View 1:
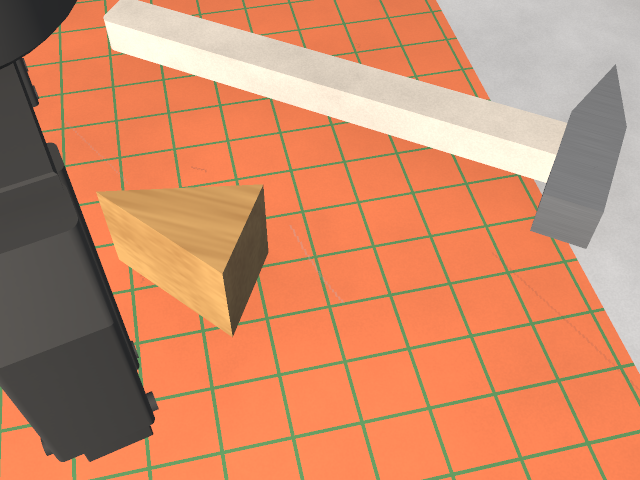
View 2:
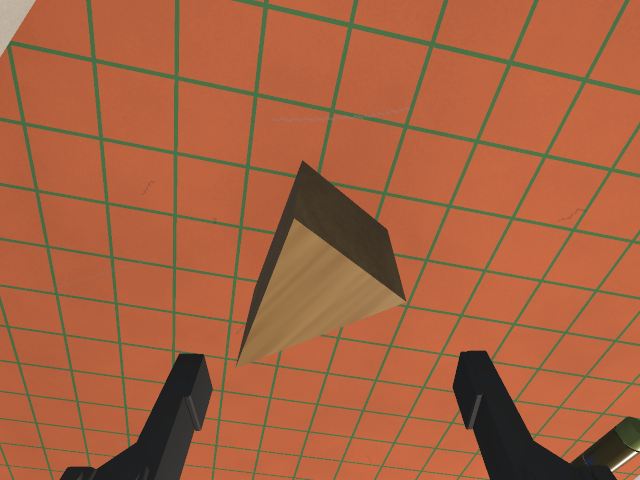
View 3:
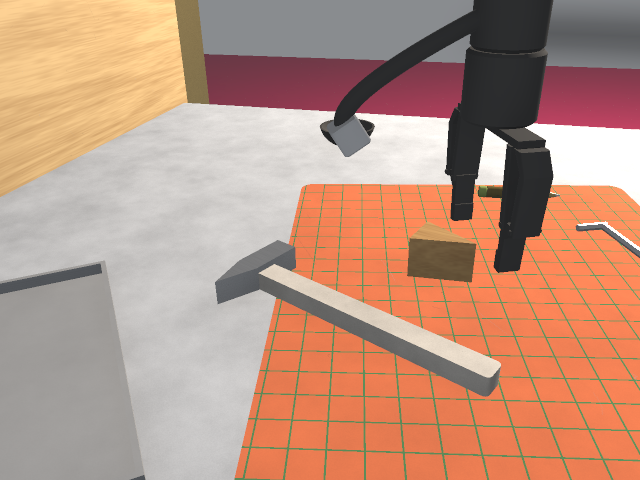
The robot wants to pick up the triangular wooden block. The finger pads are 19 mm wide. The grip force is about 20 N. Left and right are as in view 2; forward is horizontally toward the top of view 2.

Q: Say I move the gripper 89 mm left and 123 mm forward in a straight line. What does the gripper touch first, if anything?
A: The triangular wooden block
